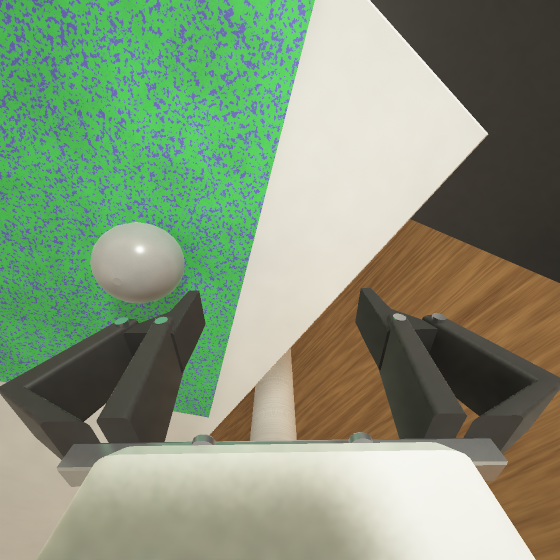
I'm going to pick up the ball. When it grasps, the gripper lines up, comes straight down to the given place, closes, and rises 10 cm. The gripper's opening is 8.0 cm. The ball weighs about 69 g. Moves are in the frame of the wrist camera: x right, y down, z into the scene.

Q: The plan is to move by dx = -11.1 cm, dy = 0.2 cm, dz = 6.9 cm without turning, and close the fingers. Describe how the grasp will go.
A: It slips out as the fingers close.

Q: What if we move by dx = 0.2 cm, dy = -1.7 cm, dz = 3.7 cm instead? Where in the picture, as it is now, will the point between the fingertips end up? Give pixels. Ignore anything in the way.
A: (283, 275)

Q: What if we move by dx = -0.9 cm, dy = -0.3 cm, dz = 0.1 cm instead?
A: (262, 301)
